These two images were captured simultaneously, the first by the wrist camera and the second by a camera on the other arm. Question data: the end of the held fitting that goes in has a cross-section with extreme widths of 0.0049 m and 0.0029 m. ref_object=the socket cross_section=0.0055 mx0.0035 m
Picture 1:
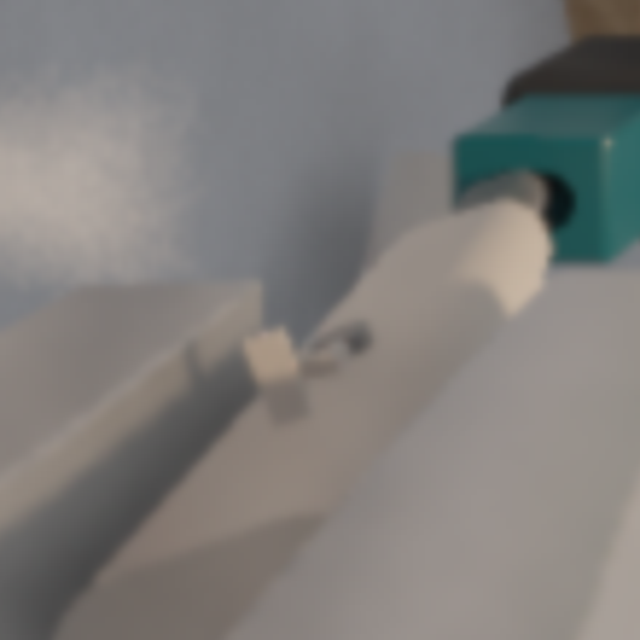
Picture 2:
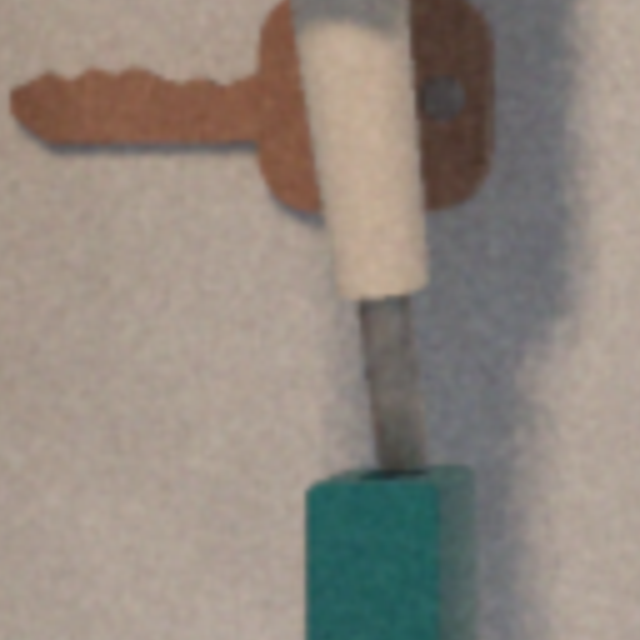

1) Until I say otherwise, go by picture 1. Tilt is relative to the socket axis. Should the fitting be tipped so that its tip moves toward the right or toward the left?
Its tip should move toward the right.
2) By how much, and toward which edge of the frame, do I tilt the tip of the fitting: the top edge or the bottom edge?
4° toward the bottom edge
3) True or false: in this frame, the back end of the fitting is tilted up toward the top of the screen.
False
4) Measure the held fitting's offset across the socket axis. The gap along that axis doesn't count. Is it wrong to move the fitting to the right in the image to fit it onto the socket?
No
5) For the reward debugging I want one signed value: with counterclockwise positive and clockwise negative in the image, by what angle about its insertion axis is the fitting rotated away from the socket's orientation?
17°
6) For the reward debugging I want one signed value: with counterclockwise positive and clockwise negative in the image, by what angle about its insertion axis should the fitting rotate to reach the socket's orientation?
-17°
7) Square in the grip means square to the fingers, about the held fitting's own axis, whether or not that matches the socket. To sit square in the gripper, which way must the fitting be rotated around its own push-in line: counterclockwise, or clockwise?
It must be rotated clockwise, by 17 degrees.
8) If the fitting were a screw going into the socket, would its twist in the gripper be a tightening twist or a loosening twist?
It would be a loosening twist of 17 degrees.
